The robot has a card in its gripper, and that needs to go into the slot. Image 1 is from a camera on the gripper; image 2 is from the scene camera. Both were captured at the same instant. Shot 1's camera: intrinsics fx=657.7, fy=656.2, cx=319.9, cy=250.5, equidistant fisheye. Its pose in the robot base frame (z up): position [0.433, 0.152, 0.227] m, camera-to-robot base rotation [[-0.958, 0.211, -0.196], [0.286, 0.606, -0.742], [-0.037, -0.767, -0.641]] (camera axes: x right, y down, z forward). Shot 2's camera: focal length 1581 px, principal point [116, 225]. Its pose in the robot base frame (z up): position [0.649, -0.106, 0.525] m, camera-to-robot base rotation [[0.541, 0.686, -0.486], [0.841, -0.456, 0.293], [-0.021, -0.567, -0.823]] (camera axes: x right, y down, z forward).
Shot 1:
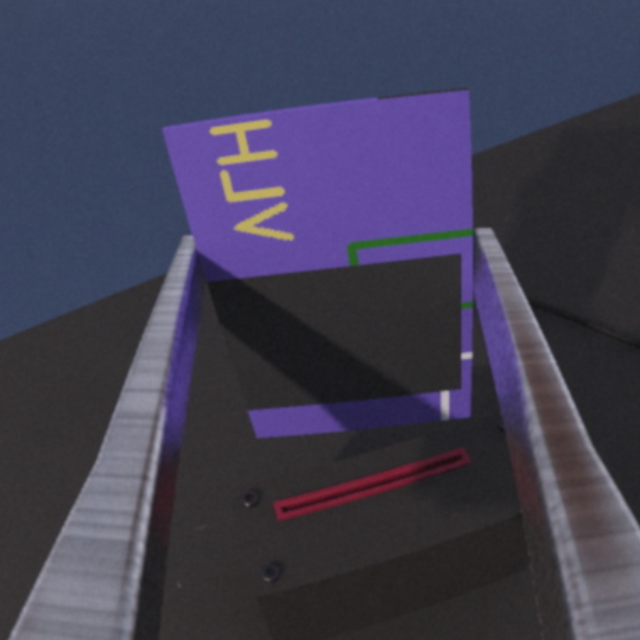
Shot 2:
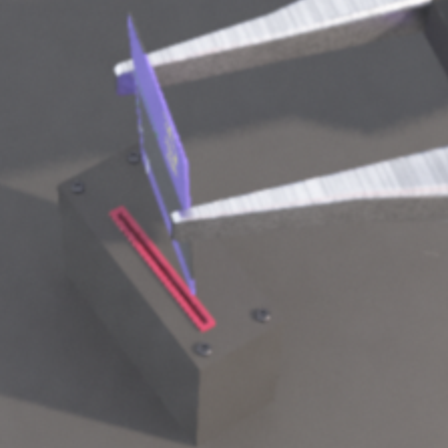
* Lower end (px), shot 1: [362, 428]
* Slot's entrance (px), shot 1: [374, 483]
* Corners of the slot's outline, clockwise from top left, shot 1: [282, 505], [459, 453], [462, 459], [284, 511]
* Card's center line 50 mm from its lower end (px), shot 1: [338, 271]
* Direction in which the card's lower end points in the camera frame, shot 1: [0.14, 0.81, 0.57]
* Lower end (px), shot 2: [168, 225]
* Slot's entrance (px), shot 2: [161, 266]
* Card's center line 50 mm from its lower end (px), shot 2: [161, 149]
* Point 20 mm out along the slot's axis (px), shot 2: [161, 234]
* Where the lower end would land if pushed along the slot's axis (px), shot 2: [167, 274]
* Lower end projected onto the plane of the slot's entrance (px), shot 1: [361, 487]
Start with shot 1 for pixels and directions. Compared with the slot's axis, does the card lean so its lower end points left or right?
Right
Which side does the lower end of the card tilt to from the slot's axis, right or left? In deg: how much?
Right, 6°
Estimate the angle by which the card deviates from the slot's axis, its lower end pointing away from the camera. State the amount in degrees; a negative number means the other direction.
-4
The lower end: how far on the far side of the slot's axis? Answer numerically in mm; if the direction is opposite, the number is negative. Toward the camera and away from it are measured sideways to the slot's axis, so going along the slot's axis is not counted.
-1.4
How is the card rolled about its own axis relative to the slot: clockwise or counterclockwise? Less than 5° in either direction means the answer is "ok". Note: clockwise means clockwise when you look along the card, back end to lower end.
Clockwise
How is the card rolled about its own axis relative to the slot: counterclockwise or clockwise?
Clockwise
